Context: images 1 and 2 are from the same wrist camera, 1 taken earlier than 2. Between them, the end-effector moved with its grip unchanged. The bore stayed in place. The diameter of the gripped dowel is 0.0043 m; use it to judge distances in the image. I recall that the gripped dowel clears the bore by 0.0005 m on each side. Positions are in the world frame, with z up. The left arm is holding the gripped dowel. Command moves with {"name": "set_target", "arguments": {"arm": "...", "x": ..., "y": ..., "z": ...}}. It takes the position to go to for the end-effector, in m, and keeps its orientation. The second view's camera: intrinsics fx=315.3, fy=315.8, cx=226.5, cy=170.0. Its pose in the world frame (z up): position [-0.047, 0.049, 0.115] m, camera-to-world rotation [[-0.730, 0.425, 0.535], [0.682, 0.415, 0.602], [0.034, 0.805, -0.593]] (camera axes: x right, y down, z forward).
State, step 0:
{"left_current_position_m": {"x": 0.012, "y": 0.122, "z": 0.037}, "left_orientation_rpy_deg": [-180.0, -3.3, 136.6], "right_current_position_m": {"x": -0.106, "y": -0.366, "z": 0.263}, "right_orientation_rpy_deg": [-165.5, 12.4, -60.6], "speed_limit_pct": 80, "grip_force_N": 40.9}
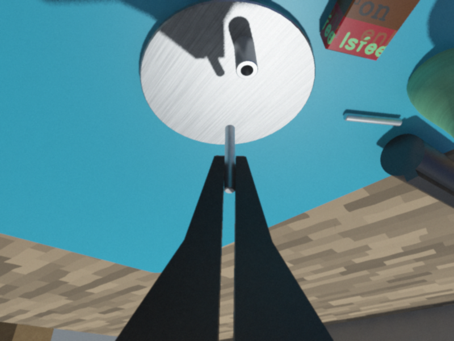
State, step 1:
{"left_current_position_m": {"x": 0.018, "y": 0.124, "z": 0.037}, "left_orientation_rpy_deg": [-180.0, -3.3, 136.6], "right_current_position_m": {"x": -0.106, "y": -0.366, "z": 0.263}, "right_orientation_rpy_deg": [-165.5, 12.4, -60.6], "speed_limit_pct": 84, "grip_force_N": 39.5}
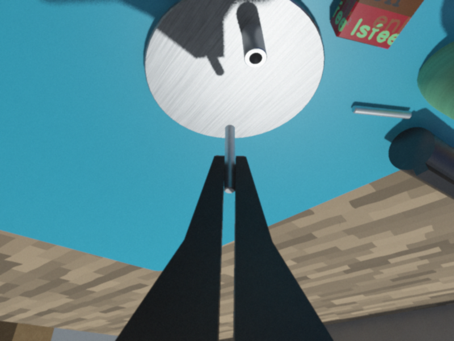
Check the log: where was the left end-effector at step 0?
{"x": 0.012, "y": 0.122, "z": 0.037}
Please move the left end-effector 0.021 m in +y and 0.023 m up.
{"name": "set_target", "arguments": {"arm": "left", "x": 0.018, "y": 0.145, "z": 0.060}}
